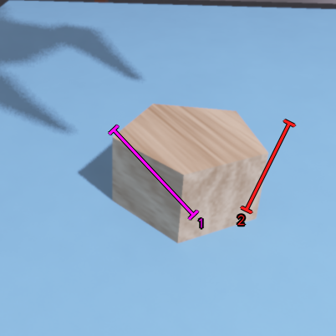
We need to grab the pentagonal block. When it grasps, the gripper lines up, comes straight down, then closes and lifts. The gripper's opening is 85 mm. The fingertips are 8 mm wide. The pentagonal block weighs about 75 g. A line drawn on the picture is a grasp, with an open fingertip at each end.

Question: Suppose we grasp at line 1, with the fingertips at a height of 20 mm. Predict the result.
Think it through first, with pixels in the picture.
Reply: Open fingertips: (113, 129) and (193, 214)
Way in: clear.
The fingers overlap it by 17 mm from their tips.
Width at the pads: 55 mm
Once gripped, the pads press on it about 20° from head-on.
Weight: about 75 g
Center of mass: (187, 165), 20 mm horizontally from the middle of where it's gripped
The pads can hold that.
Answer: It's held firmly, and lifts cleanly.
